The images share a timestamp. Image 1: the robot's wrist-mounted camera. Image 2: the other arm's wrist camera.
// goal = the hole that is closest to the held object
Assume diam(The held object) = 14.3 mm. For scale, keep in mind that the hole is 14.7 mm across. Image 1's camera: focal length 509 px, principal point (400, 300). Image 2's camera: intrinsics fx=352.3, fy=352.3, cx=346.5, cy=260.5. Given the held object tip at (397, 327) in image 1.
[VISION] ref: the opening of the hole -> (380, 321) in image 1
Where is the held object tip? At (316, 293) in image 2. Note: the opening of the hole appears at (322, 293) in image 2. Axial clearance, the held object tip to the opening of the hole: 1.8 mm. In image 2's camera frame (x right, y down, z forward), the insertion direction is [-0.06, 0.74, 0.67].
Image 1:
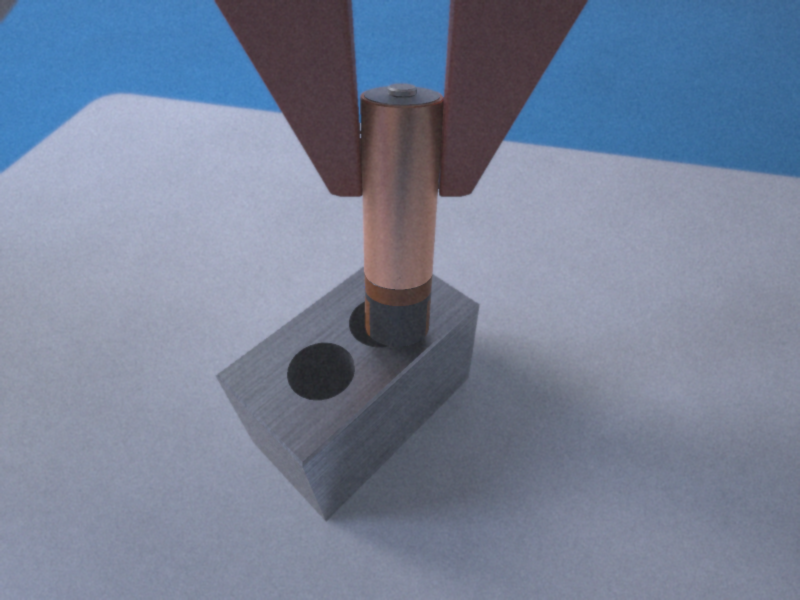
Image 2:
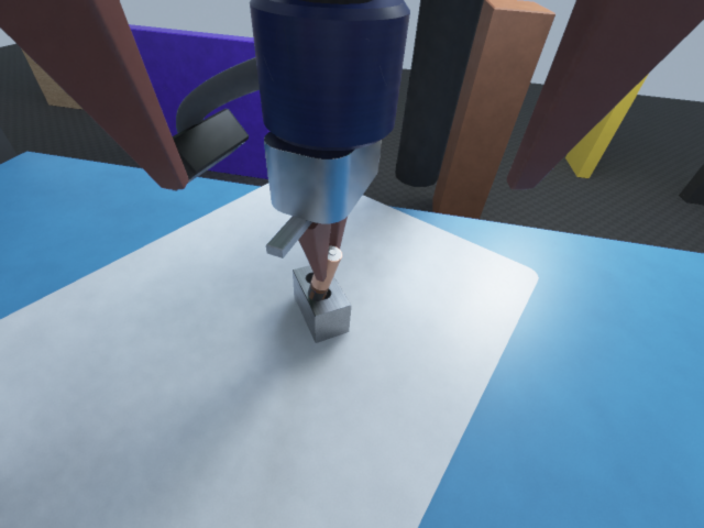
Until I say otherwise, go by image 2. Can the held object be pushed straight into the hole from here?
Not yet. Swing the held object's back end 12.4° left and 8.6° away from the camera, pivoting on its tip. Shift the held object 4.5 mm right and 2.3 mm away from the camera. Then guide it straight in.
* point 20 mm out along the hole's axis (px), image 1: (375, 260)
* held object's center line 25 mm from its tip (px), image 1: (399, 227)
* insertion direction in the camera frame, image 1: [0.02, 0.65, 0.76]
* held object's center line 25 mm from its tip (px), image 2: (323, 274)
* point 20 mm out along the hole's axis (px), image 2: (322, 275)
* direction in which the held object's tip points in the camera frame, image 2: [-0.28, 0.62, 0.74]
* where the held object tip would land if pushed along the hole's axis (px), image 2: (316, 295)
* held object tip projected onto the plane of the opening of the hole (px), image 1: (397, 332)
